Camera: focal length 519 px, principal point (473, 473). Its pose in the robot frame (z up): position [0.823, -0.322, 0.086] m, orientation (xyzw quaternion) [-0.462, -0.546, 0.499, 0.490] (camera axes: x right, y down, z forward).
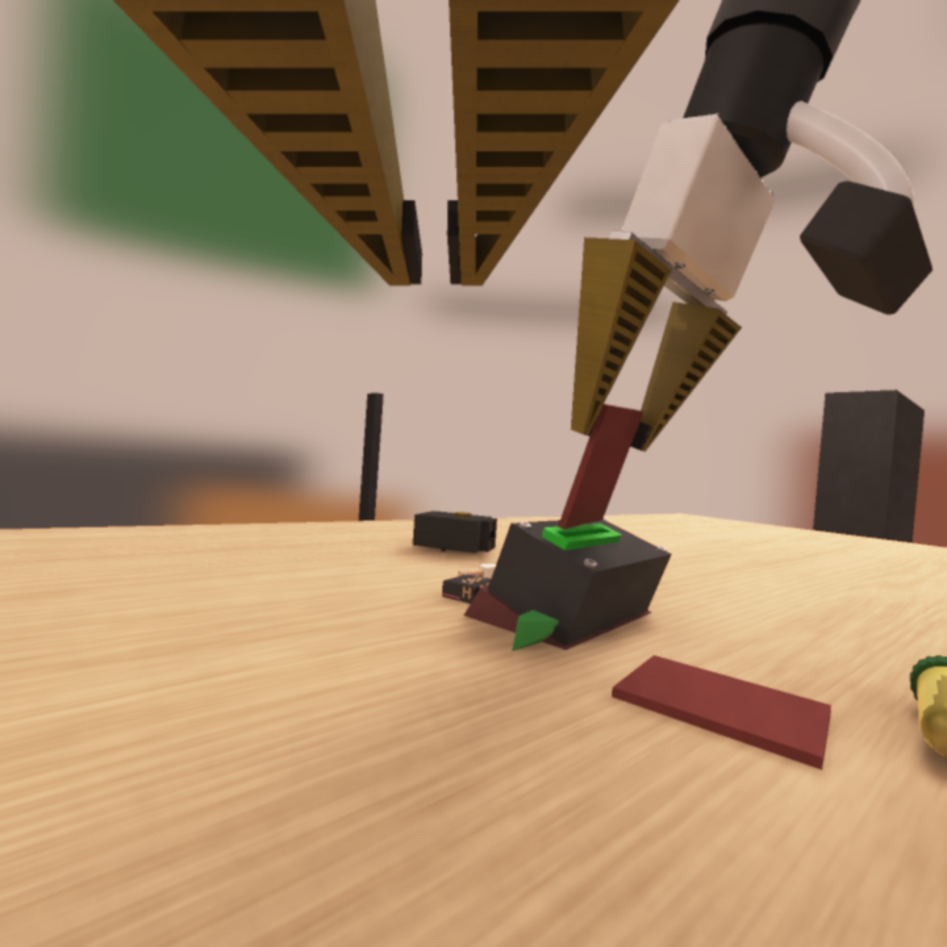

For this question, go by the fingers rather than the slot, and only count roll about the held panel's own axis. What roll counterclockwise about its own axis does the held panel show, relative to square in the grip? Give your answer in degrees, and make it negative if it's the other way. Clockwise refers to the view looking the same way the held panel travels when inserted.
11.4
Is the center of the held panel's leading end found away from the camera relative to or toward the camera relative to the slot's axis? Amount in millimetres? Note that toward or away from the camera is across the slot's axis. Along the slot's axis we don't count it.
Unclear from this view: probably between 4.0 mm toward and 8.0 mm away. A closer look or another angle would help.
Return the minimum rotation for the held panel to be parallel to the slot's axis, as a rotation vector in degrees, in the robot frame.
[-1, -2, 1]
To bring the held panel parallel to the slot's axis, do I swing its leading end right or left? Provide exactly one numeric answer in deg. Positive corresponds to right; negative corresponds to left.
-0.9
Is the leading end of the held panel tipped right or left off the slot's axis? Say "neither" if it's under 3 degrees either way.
neither
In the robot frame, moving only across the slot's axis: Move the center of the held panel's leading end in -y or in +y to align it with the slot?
+y
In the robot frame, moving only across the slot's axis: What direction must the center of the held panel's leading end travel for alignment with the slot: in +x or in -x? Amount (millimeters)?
Can't tell exactly from this view: somewhere between 2.0 mm -x and 9.0 mm +x. I'd look again from closer, or from another side.
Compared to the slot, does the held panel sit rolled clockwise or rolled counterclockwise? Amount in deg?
Counterclockwise, 4.3 degrees
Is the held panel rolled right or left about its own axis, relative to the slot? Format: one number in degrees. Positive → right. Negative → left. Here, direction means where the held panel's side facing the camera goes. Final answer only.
4.3
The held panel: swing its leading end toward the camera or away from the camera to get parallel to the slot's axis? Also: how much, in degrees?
Toward, 2.0 degrees
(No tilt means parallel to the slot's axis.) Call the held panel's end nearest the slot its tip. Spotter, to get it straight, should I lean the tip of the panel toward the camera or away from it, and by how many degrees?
Toward the camera, 2.0°
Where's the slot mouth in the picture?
(585, 531)
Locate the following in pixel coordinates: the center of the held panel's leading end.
(581, 523)
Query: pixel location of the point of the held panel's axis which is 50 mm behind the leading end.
(612, 439)
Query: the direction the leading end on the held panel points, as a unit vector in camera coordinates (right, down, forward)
[-0.28, 0.93, 0.25]
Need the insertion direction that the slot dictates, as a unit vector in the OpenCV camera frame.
[-0.30, 0.93, 0.22]
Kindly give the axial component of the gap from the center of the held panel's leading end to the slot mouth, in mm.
2.4 mm
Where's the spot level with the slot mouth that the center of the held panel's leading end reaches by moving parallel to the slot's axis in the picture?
(580, 527)
